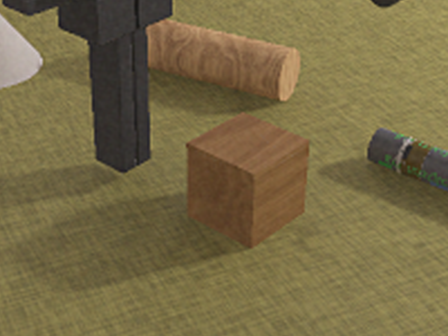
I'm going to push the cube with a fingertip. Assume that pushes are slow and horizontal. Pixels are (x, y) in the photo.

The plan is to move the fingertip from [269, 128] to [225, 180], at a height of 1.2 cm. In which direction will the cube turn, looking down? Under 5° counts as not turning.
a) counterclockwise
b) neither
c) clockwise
a
